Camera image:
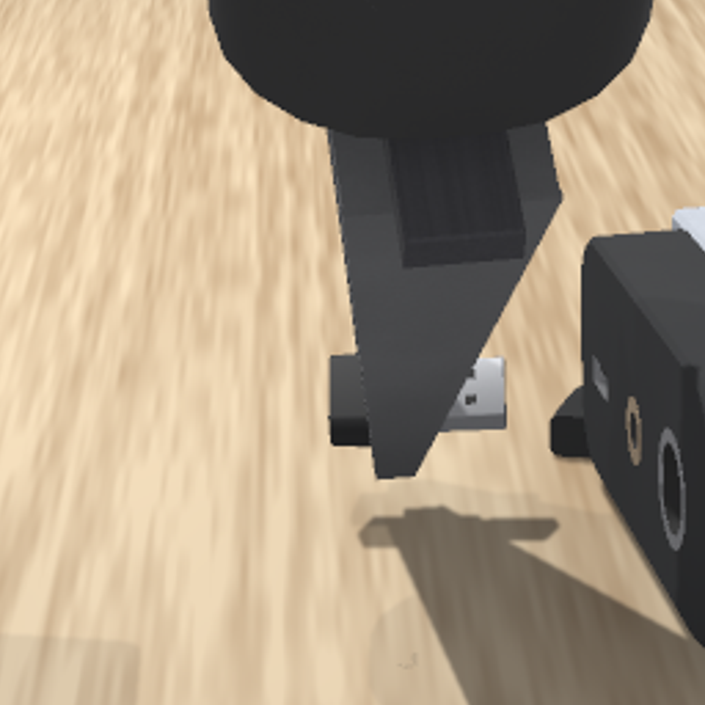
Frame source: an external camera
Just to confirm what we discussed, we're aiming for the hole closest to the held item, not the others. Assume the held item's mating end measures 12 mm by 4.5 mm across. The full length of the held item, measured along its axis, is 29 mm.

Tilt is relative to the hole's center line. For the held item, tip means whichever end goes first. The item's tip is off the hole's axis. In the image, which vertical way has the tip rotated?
Down
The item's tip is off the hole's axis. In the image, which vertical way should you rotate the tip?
Up
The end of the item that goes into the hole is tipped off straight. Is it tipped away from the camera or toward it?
toward
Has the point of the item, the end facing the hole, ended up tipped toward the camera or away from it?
Toward the camera
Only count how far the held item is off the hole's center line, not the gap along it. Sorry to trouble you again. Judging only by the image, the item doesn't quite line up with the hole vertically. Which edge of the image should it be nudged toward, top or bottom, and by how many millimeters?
Top, 1 mm
